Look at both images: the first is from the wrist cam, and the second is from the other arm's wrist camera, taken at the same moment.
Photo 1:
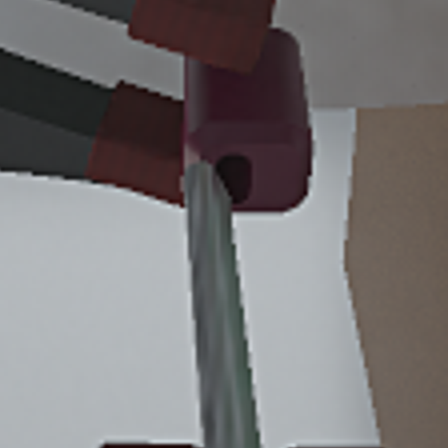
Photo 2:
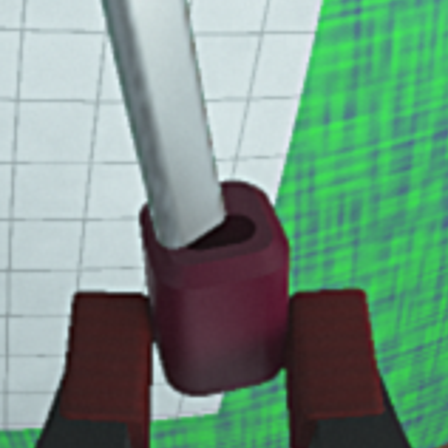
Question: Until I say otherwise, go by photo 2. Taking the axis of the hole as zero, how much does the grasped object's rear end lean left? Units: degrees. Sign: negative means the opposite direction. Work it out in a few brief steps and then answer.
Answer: Leading end at [191, 224]
20 mm back along its center line: [160, 80]
If it were straight, that would be at [182, 81]
The difference has a component of 21.5 px left
At about 10.41 px/mm, that's 21.5 / 10.41 = 2.1 mm
Its rear end leans asin(2.1 / 20) = 6° that way, so its leading end points right
Answer: 6
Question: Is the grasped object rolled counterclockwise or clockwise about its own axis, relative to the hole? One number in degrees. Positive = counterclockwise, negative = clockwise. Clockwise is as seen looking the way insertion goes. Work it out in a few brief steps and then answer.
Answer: Across its leading end, its midline runs from [160, 243] to [220, 206]
Matched to the hole, that would run from [154, 233] to [227, 215]
So it's rolled about 26° counterclockwise
Answer: 26
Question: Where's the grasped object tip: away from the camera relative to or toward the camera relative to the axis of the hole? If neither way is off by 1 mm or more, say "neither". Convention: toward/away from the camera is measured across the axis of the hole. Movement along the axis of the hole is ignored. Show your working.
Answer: Photo 2: leading end at [191, 224], hole at [217, 231]
Photo 1: leading end at [206, 187], hole at [232, 179]
Let g be the gap along the axis, d the offset away from photo 2's camera, and s the offset to the right in photo 2
s ≈ -2.9 mm
In photo 2 it looks 0.9 mm out along the axis: 0.69 g + 0.72 d + 0.01 s = 0.9
In photo 1 it looks -3.4 mm across the axis (right is positive): 0.96 d - 0.28 s = -3.4
Solving: g = 5.9 mm, d = -4.4 mm
Answer: toward
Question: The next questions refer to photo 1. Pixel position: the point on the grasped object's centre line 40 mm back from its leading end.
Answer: [228, 407]
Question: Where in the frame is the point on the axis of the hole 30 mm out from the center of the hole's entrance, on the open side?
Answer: [240, 343]
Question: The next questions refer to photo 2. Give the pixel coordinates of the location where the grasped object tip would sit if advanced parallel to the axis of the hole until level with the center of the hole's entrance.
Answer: [193, 260]
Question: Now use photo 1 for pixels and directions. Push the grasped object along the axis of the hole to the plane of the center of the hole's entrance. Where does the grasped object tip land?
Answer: [205, 158]
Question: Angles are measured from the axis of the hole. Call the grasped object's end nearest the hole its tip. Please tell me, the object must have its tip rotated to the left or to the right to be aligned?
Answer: To the right.
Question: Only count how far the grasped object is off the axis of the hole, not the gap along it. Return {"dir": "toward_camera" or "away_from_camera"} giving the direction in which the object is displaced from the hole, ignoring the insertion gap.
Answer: {"dir": "toward_camera"}
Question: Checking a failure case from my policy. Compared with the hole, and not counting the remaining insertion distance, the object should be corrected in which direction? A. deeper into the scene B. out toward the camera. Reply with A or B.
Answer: A
